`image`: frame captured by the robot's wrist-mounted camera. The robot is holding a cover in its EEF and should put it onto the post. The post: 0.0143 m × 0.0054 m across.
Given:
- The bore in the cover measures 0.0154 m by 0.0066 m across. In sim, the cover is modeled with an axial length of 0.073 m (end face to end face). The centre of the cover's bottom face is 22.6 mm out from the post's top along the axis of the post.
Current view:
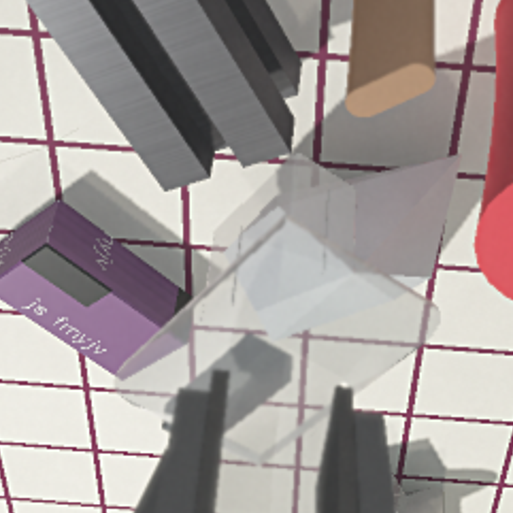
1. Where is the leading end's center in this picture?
[284, 210]

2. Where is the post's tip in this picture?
[389, 91]

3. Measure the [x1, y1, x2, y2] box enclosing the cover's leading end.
[212, 149, 359, 265]

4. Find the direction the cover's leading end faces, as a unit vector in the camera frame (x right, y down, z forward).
[0.05, -0.72, 0.69]

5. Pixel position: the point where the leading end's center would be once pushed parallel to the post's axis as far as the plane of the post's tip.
[297, 104]

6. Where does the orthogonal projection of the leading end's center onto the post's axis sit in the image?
[384, 197]

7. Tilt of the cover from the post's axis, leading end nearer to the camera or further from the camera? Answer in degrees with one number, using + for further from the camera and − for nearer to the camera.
1

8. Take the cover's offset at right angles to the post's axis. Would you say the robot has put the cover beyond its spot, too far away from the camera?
Yes

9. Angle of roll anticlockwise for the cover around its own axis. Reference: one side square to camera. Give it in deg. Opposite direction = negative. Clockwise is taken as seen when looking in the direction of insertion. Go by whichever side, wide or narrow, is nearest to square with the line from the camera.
-33

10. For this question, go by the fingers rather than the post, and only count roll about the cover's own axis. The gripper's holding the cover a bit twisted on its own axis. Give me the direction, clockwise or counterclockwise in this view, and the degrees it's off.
Clockwise, 30°

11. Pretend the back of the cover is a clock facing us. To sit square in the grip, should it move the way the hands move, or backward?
It should move backward, 30°.

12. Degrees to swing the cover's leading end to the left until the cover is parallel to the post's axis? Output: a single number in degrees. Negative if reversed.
-1

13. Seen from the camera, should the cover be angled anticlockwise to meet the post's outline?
No

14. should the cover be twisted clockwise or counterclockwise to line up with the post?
clockwise
